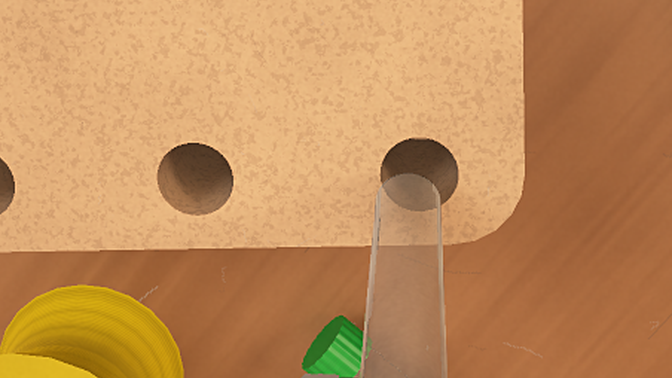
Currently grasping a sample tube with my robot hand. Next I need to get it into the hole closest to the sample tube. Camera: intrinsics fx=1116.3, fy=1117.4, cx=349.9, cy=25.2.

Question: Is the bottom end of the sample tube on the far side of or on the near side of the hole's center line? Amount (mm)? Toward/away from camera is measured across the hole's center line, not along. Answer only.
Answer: far side, 3 mm
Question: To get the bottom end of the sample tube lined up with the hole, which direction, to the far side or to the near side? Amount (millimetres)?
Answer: near side, 3 mm
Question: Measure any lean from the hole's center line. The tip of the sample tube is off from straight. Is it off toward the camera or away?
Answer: toward
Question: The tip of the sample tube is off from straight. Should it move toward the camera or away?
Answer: away
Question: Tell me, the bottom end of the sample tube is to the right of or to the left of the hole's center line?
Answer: left
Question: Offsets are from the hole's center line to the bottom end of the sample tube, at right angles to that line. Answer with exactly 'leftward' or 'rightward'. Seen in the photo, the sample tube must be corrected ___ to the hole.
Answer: rightward
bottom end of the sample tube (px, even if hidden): (408, 200)
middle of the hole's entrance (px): (419, 174)
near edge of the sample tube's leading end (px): (408, 173)
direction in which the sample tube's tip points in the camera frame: [0.06, -0.29, 0.95]
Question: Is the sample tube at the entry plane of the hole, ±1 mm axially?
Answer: no
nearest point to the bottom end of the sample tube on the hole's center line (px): (419, 184)
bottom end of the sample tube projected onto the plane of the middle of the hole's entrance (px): (408, 190)
